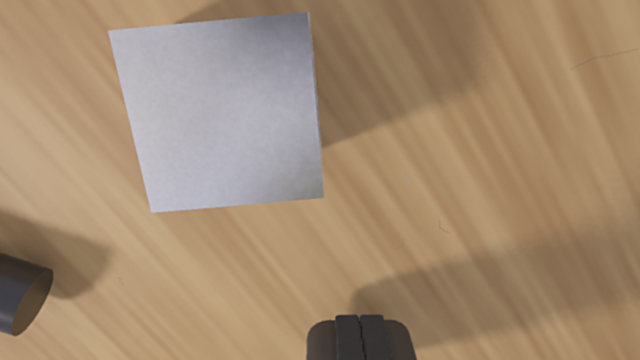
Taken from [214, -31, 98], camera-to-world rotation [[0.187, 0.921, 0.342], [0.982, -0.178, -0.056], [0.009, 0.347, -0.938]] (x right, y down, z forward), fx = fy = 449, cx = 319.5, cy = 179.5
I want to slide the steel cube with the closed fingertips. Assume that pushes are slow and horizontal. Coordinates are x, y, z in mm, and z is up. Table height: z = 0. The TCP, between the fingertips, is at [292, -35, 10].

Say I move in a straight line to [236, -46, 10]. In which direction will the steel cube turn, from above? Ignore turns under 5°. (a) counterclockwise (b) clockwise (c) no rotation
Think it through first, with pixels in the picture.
The push goes from [357, 351] to [262, 145].
In the picture, it goes mostly up.
The center of mass is at [238, 102]. Projected to the push's height, it's at [242, 97].
The push's line passes through the center of mass.
Pushing up, through the center of mass, slides it with almost no turn.
Answer: c
